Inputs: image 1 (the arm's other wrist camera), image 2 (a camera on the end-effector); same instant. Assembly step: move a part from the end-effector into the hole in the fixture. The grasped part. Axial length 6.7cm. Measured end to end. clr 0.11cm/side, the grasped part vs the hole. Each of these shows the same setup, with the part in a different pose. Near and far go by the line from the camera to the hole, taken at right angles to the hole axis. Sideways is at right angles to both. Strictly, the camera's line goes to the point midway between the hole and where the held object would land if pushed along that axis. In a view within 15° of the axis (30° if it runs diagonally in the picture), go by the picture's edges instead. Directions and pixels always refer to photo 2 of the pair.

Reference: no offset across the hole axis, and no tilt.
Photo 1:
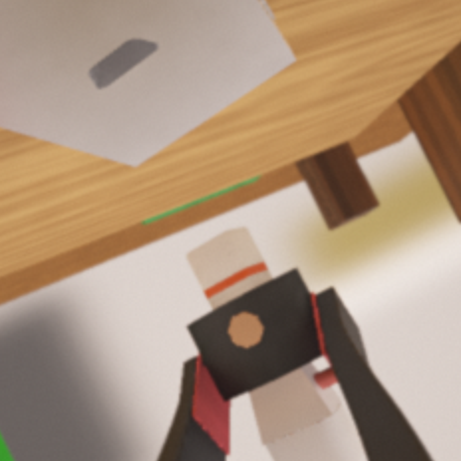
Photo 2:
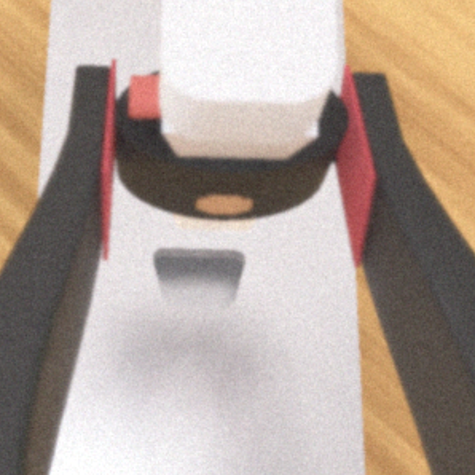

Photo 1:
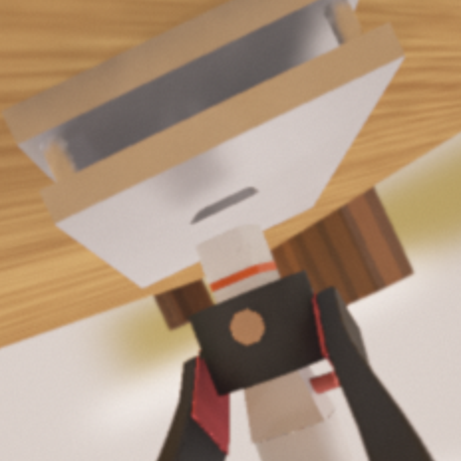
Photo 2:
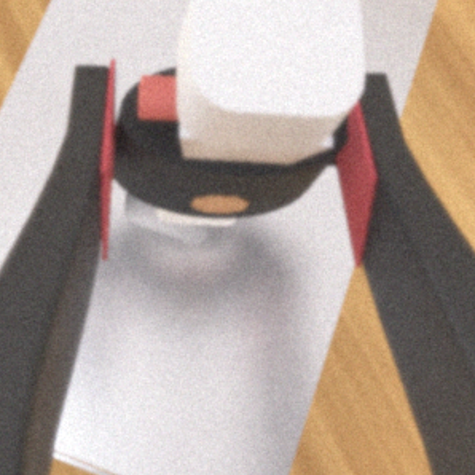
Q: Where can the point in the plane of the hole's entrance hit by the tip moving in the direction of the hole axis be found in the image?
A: (193, 208)

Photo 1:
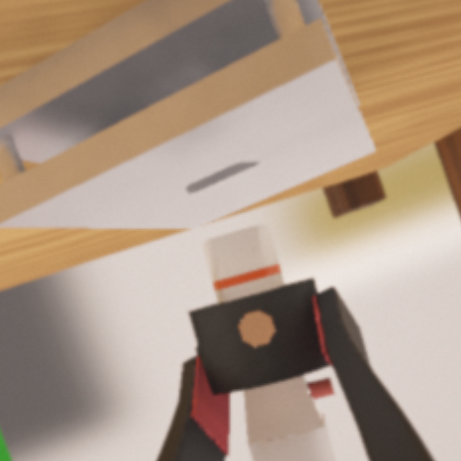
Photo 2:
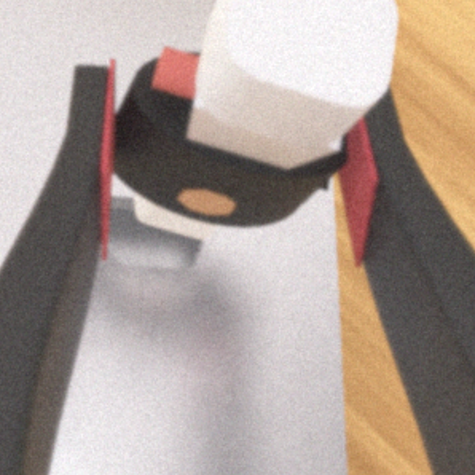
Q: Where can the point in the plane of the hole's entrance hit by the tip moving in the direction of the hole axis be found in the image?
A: (165, 229)

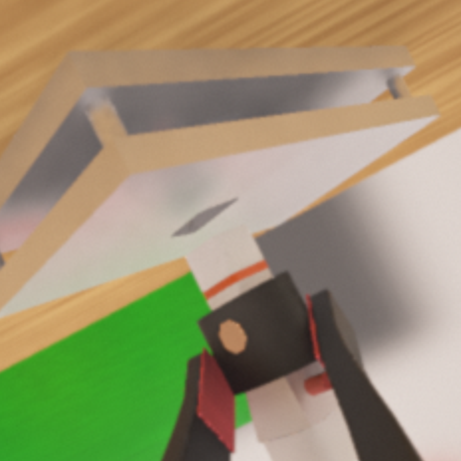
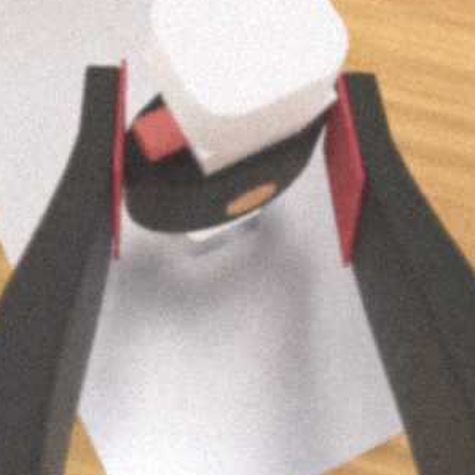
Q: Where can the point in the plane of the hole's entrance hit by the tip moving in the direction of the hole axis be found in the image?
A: (212, 212)
